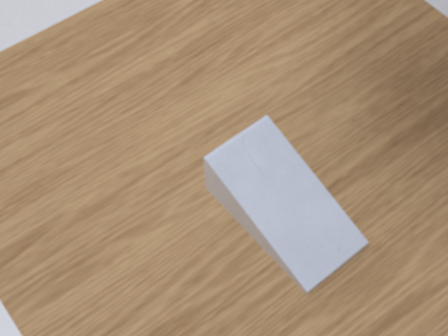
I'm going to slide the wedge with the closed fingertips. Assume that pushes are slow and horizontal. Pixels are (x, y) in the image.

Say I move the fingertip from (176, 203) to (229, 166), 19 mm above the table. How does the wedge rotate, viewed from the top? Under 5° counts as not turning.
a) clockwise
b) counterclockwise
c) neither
a
